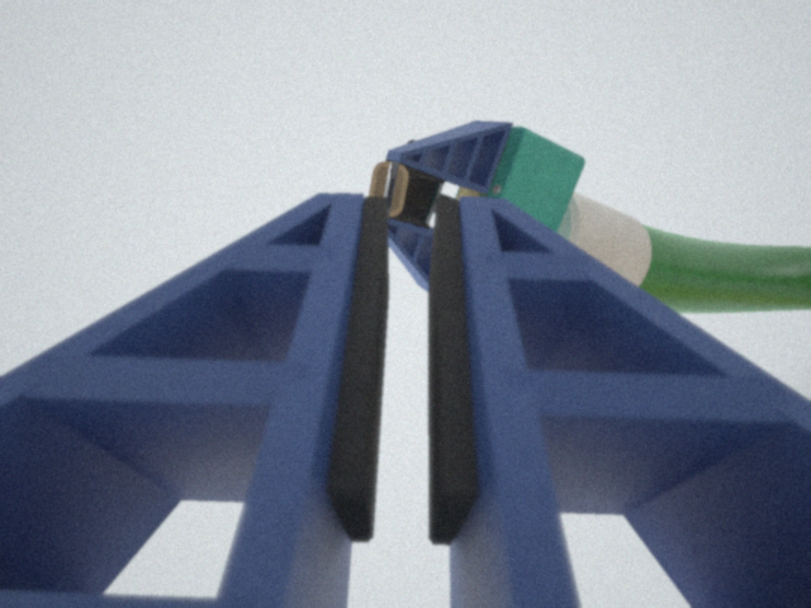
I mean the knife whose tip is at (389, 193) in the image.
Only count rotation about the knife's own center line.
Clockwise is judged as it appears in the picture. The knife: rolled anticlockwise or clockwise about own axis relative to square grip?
anticlockwise

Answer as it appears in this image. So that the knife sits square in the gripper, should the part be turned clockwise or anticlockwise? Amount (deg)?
7° clockwise

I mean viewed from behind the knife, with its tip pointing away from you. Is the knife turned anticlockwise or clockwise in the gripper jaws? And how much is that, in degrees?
7° clockwise
